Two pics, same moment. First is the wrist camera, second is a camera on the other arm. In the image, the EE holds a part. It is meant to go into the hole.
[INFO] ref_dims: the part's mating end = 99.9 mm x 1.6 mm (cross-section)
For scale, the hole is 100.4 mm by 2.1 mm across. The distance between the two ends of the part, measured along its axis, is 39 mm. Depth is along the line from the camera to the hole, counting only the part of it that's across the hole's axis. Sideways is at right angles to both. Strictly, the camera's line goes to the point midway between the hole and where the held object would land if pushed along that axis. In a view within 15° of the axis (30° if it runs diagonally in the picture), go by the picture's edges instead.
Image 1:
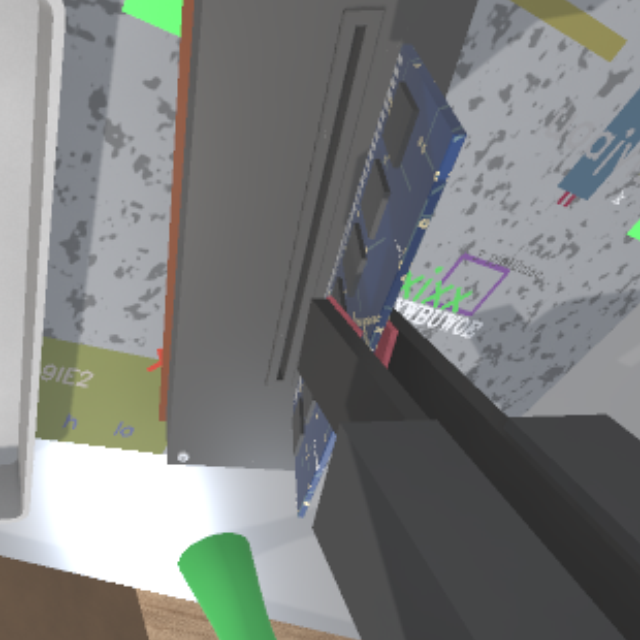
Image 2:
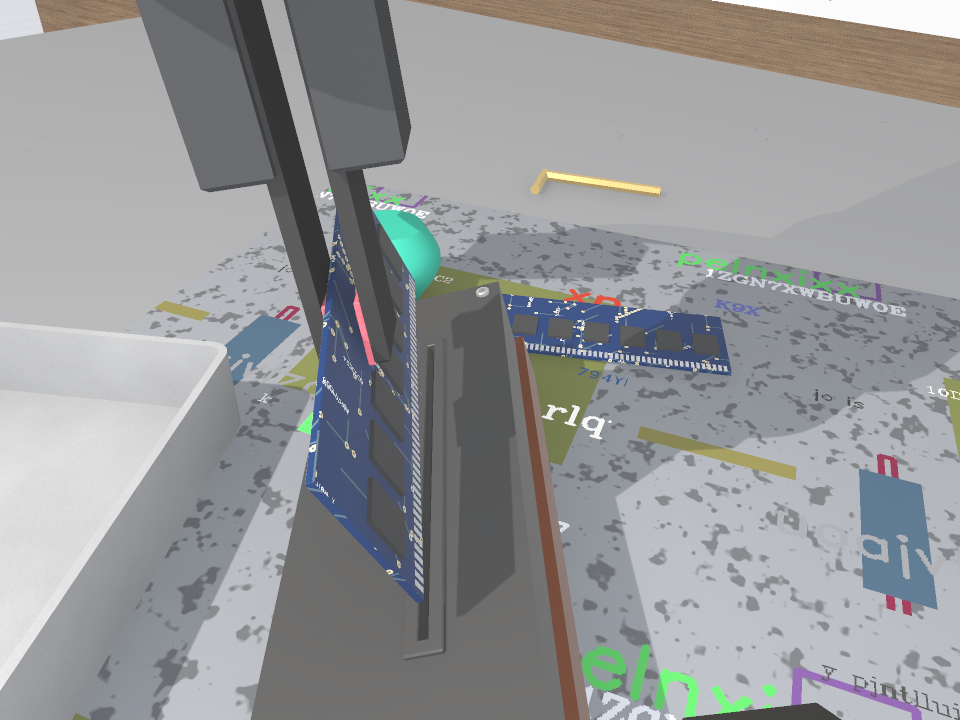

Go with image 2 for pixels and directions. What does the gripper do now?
Tilt the part's back end 10° right and 5° away from the camera, pivoting on its leading end. Move the part 1.8 mm left. Then push it straight in.
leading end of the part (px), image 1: (336, 268)
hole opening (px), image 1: (312, 239)
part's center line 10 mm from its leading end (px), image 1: (340, 293)
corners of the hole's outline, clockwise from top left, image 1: (354, 37), (364, 37), (284, 375), (277, 375)
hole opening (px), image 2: (427, 460)
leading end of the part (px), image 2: (415, 409)
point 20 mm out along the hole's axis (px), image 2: (403, 398)
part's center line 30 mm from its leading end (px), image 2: (353, 319)
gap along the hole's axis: 16.1 mm
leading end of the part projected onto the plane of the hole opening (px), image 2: (434, 458)
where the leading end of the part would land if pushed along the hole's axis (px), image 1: (319, 238)

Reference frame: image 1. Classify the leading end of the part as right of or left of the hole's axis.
right

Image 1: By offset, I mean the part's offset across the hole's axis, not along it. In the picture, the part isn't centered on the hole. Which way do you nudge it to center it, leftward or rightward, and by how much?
Leftward, 1.6 mm

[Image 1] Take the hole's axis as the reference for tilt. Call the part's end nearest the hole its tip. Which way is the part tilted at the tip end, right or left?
Right

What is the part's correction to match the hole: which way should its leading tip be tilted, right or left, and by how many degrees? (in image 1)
Left, 11 degrees
